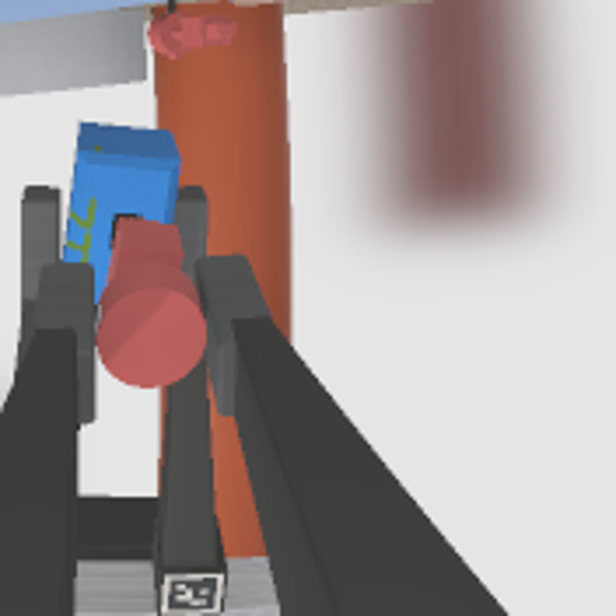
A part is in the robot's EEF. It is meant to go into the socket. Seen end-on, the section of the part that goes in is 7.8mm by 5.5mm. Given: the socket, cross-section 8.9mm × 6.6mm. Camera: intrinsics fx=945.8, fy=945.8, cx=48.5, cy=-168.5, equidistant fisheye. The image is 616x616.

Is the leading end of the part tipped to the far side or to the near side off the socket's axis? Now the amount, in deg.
0 deg
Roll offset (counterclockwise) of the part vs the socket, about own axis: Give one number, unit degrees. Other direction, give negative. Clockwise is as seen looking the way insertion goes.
-3
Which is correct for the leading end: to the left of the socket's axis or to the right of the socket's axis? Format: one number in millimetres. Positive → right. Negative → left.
2.6
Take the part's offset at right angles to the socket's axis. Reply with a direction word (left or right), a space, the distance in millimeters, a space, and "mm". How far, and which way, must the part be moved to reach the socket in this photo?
left 2.6 mm
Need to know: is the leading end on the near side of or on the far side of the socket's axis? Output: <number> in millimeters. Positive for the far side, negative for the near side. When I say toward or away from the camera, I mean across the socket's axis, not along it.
-8.3
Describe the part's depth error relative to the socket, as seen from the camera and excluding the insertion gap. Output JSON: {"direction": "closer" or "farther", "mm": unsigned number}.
{"direction": "closer", "mm": 8.3}
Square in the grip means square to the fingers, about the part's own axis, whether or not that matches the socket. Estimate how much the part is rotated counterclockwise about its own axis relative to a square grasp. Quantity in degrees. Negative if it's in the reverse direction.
-12
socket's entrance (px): [126, 232]
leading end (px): [140, 237]
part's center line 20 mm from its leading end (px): [145, 280]
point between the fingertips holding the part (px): [144, 292]
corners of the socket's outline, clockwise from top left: [114, 212], [145, 215], [139, 253], [108, 250]
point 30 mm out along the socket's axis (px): [132, 290]
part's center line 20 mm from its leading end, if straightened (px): [146, 280]
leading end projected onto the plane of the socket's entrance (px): [134, 195]
